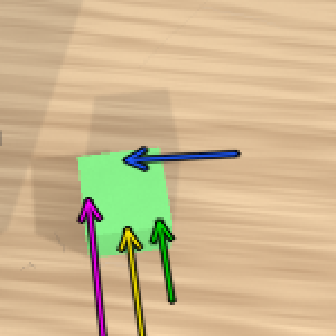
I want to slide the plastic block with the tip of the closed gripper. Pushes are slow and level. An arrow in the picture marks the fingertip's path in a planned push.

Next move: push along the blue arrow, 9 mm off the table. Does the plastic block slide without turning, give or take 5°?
No
